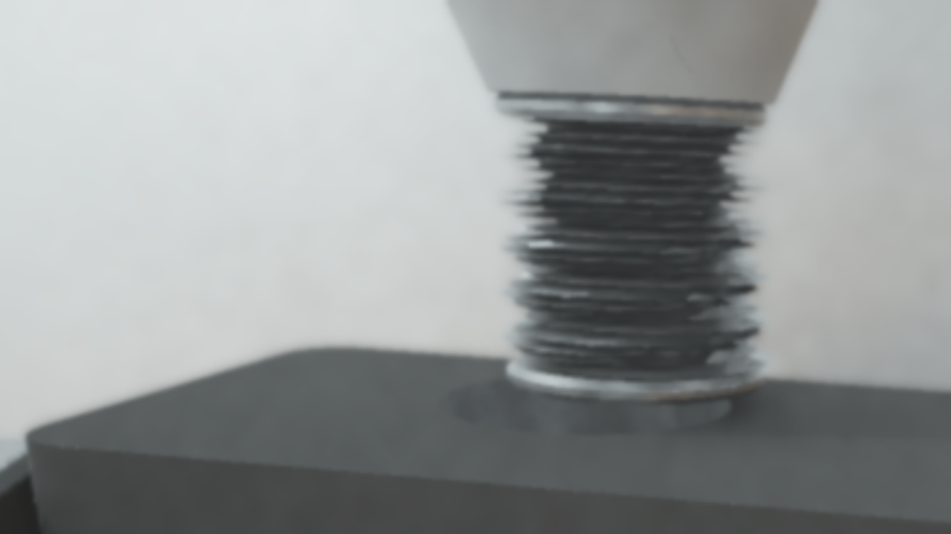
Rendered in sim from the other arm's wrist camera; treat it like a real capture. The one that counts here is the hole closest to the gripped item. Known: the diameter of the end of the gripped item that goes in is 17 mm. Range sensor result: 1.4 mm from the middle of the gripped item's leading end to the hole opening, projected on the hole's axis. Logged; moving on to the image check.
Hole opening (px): [588, 401]
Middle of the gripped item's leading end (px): [639, 382]
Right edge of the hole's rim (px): [730, 403]
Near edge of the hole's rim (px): [586, 434]
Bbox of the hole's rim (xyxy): [439, 374, 730, 434]
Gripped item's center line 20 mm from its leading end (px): [632, 44]
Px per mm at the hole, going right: 15.9
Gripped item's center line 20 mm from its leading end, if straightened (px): [635, 44]
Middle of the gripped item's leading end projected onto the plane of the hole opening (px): [639, 403]
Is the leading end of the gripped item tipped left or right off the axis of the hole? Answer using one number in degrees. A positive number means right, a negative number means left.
0
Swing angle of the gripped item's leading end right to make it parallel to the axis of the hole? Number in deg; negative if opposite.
0
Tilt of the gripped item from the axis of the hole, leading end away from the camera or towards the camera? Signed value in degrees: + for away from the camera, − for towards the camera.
-1
